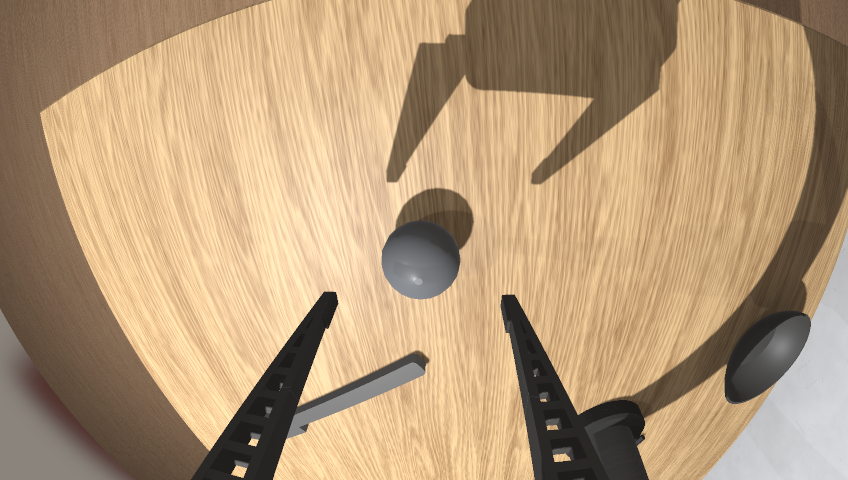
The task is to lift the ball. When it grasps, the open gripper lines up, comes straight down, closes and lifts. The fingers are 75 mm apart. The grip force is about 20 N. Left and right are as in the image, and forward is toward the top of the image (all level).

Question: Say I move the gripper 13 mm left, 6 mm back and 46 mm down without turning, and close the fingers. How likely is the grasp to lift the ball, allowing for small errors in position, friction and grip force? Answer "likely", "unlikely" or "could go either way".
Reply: likely

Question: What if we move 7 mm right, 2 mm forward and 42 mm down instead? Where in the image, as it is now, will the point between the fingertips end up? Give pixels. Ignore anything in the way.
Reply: (435, 251)

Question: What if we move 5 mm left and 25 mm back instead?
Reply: (407, 339)

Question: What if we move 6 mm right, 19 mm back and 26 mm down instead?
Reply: (433, 300)

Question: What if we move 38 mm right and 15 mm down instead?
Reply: (497, 283)

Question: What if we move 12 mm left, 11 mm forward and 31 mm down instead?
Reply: (397, 246)

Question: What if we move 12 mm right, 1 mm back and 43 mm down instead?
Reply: (443, 255)

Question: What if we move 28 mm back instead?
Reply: (418, 345)

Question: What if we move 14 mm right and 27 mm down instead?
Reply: (448, 269)
